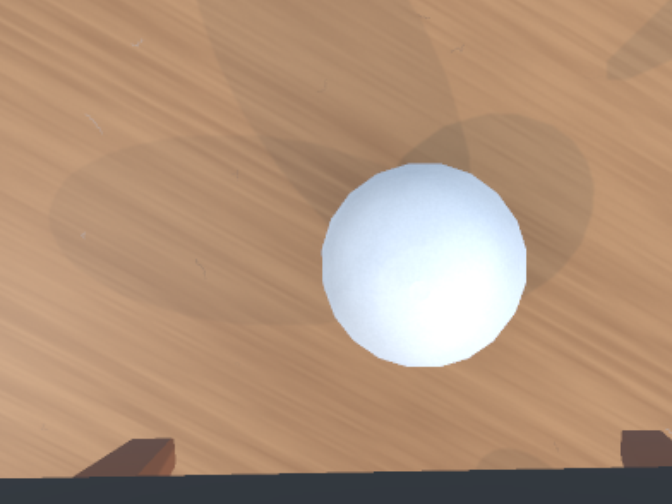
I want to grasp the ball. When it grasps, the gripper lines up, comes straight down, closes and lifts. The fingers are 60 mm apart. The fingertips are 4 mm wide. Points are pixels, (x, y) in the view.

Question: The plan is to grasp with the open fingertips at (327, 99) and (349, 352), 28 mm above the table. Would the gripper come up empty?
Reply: Yes
